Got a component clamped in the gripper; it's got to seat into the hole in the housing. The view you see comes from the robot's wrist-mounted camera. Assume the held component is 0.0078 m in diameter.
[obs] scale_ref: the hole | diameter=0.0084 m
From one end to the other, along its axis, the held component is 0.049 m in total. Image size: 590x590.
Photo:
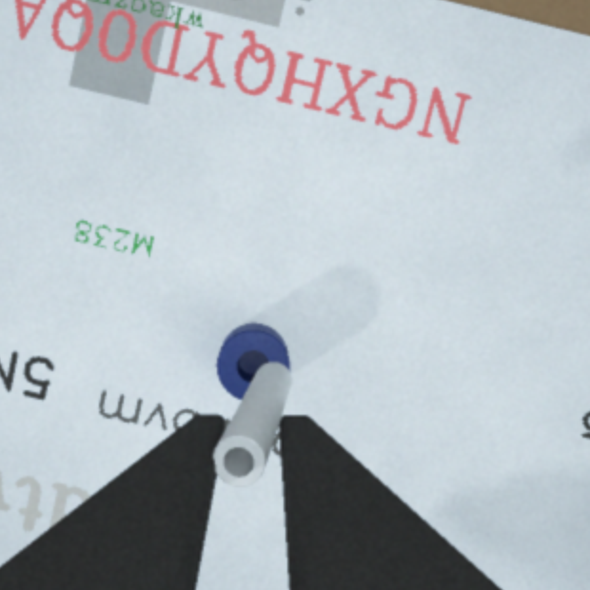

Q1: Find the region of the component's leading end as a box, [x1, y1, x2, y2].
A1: [255, 362, 291, 398]
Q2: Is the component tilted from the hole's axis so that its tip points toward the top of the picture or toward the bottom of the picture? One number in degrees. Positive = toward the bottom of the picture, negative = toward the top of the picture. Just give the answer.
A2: -2
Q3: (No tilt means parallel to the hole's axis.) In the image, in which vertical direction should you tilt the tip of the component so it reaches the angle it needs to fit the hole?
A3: Down
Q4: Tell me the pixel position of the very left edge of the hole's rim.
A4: (236, 366)
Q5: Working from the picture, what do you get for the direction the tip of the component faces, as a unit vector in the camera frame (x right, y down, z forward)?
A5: [0.11, -0.15, 0.98]
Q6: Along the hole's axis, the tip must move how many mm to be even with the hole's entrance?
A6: Can't tell exactly when looking along the axis: about 20 to 40 mm. A side view would help.
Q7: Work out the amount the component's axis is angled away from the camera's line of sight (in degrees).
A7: 15
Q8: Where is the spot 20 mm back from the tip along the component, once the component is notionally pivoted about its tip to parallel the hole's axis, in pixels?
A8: (274, 403)
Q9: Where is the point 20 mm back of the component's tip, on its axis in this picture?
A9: (262, 407)
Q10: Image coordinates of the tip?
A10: (273, 380)
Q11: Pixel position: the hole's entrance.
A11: (253, 366)
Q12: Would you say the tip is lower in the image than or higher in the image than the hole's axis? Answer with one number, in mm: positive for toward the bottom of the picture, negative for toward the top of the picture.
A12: -2.8
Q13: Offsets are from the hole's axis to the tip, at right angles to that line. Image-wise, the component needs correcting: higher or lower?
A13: Lower
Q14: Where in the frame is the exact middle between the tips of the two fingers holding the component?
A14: (252, 425)
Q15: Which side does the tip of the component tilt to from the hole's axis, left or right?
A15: Right
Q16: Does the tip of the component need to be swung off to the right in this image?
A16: No.
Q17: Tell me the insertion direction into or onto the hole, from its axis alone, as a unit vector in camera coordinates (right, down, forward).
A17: [0.00, -0.11, 0.99]
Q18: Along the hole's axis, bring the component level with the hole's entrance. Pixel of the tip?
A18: (272, 355)
